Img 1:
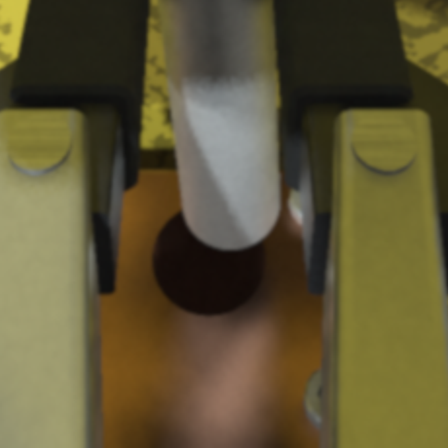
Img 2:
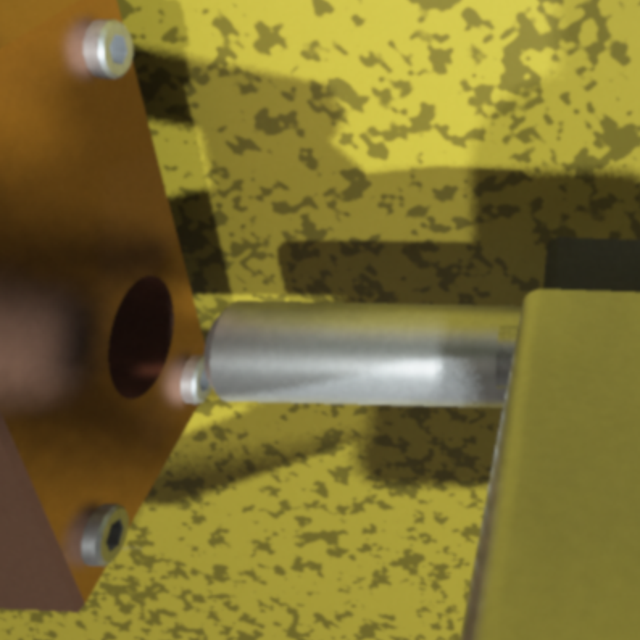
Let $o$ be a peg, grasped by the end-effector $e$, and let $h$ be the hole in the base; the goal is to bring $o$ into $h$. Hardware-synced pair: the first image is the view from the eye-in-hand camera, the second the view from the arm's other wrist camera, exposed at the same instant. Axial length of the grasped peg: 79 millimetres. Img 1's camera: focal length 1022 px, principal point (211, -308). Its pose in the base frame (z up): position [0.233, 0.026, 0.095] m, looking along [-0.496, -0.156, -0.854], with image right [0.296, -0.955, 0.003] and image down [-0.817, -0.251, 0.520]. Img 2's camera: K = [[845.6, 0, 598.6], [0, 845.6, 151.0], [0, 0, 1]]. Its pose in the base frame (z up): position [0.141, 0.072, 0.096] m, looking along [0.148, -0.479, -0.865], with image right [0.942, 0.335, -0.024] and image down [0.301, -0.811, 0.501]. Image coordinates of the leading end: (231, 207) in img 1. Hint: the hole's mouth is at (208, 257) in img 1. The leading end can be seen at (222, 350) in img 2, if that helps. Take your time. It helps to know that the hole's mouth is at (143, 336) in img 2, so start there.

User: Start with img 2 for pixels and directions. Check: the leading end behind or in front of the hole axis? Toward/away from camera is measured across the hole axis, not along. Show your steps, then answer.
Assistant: Img 2: leading end at (222, 350), hole at (143, 336)
Img 1: leading end at (231, 207), hole at (208, 257)
Let g be the gap along the axis, d the offset away from img 2's camera, and s the offset downward in img 2
s ≈ 1.1 mm
In img 2 it looks 8.8 mm out along the axis: 0.89 g + 0.46 d = 8.8
In img 1 it looks 2.8 mm across the axis (right is positive): 0.7 d + 0.72 s = 2.8
Solving: g = 8.4 mm, d = 2.9 mm
So: behind

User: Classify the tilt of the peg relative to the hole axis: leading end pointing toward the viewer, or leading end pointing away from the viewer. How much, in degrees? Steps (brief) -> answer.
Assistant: Leading end at (222, 350)
30 mm back along its center line: (468, 355)
If it were straight, that would be at (469, 361)
The difference has a component of 1.8 px toward the viewer
At about 1.14 px/mm, that's 1.8 / 1.14 = 1.6 mm
Its rear end leans asin(1.6 / 30) = 3° that way, so its leading end points away from the viewer
So: away, 3 degrees

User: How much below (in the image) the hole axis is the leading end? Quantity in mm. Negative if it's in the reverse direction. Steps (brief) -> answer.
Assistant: Leading end at (222, 350), hole at (143, 336)
Gap along the axis ≈ 8.4 mm
Pushed straight in, it lands at (153, 346)
Its miss has a component of 9.8 px toward the bottom of the picture
Scale that way ≈ 8.67 px/mm
Offset = 9.8 / 8.67 = 1.1 mm
So: 1.1

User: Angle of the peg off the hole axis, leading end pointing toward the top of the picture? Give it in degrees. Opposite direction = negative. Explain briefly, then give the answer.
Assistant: Leading end at (222, 350)
30 mm back along its center line: (468, 355)
If it were straight, that would be at (469, 361)
The difference has a component of 6.6 px toward the top of the picture
At about 8.57 px/mm, that's 6.6 / 8.57 = 0.8 mm
Its rear end leans asin(0.8 / 30) = 2° that way, so its leading end points toward the bottom of the picture
So: -2
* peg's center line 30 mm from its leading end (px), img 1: (219, 46)
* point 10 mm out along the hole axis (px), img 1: (208, 209)
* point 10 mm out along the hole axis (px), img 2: (227, 340)
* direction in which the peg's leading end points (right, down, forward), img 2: [-1.00, -0.01, 0.04]
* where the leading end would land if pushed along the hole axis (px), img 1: (231, 247)

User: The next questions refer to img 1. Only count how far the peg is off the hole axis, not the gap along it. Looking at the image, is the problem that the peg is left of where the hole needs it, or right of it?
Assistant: It's right of it.

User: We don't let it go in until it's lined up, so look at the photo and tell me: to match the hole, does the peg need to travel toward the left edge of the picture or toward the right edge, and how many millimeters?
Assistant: Toward the left edge, 2.8 mm
